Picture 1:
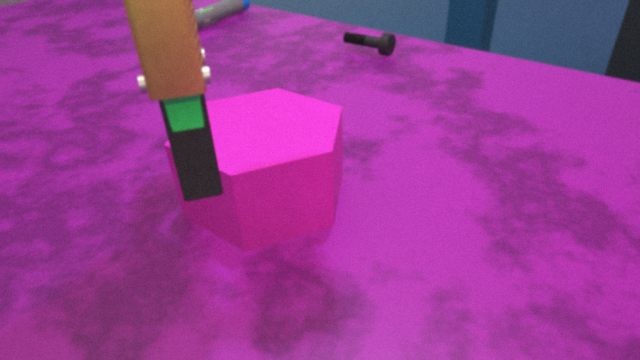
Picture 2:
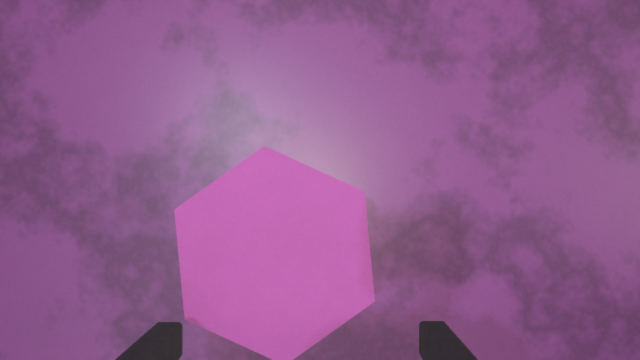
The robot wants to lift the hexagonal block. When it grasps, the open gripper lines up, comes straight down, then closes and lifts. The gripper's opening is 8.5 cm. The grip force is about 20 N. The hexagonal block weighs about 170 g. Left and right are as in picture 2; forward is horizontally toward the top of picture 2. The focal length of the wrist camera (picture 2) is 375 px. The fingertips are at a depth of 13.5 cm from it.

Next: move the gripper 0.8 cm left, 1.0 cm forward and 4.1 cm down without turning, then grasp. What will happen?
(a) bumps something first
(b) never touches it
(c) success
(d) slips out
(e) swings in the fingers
c
